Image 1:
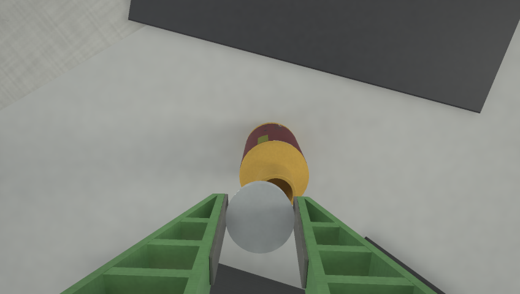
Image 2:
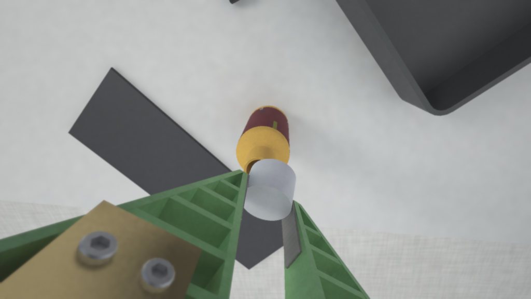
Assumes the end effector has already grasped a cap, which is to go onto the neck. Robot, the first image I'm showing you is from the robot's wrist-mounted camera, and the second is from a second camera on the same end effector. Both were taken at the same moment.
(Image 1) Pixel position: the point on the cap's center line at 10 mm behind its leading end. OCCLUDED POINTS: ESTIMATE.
(260, 216)
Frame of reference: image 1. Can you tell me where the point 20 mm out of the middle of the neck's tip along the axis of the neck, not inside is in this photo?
(278, 225)
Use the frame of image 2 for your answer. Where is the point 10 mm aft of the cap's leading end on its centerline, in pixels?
(267, 196)
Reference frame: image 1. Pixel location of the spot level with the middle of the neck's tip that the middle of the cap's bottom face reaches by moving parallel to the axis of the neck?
(260, 204)
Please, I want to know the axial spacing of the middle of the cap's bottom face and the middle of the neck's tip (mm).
4.4
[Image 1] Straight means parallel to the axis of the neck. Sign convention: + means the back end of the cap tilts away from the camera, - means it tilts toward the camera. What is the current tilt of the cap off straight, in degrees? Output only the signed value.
-16.4
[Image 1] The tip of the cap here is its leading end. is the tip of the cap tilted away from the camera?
yes
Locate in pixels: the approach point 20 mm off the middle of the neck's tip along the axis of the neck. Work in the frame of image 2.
(253, 201)
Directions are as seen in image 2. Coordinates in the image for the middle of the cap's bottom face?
(273, 176)
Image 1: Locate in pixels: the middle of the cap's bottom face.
(260, 210)
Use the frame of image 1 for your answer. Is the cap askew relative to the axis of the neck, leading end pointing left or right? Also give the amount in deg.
0.9° left
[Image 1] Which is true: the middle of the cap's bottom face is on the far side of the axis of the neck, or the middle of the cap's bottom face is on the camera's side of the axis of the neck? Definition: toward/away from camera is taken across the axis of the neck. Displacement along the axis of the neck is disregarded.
far side
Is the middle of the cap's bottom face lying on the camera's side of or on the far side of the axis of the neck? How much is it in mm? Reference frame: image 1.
3.1 mm to the far side
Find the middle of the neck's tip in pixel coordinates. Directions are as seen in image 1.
(275, 194)
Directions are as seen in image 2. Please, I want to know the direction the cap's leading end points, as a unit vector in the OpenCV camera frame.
[0.21, -0.60, 0.77]
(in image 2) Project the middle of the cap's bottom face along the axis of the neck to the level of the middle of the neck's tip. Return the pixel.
(273, 170)
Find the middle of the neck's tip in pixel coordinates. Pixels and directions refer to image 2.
(259, 171)
